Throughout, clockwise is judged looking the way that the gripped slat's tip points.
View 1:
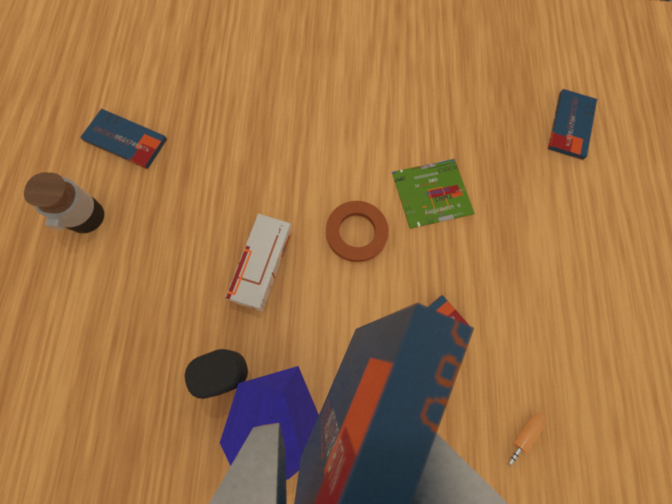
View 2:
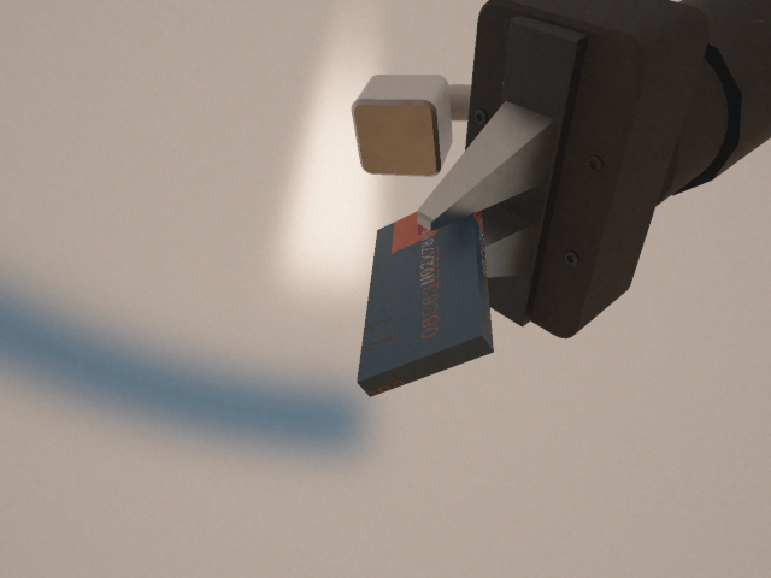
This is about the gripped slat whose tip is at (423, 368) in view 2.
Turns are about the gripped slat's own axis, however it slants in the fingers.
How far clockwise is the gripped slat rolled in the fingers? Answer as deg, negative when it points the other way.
+32

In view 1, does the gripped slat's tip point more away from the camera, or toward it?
Away

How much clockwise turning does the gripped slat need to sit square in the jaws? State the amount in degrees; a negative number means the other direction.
-32
